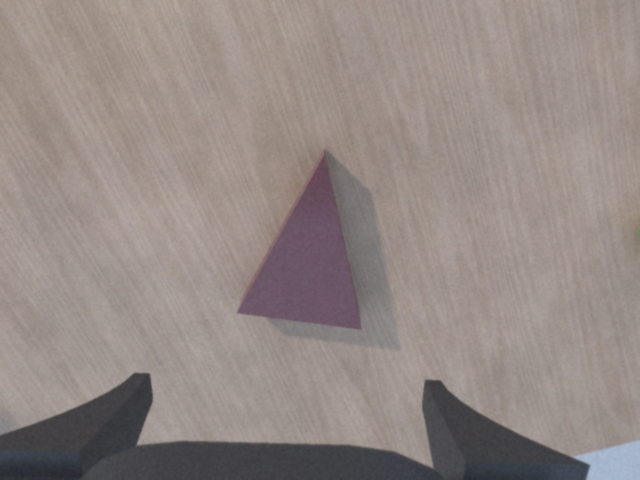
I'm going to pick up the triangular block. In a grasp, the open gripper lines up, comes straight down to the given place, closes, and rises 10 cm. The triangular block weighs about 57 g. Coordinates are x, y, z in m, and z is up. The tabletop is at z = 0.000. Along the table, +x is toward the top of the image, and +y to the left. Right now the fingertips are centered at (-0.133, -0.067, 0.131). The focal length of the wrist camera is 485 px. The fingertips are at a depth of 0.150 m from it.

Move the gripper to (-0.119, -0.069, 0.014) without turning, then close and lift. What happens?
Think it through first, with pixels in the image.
Open fingertips: (226, 220) and (386, 223)
Their height above the table: 0.014 m
Way in: clear.
The fingers overlap it by 0.005 m from their tips.
Width at the pads: 0.031 m
Once gripped, the pads press on it about 20° from head-on.
Weight: about 57 g
Center of mass: (307, 263), 0.026 m horizontally from the middle of where it's gripped
The pads can hold that.
Answer: It's held firmly, and lifts cleanly.
